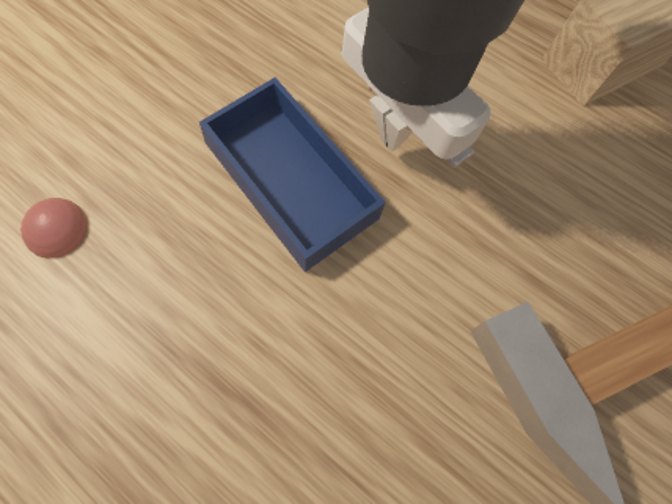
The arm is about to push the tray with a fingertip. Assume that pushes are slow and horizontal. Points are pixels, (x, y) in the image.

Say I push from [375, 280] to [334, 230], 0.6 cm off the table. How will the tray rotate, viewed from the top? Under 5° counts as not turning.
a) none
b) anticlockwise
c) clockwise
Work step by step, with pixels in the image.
In the image, it goes mostly up.
The center of mass is at [289, 173].
The push's line passes through the center of mass.
Pushing up, through the center of mass, slides it with almost no turn.
Answer: a
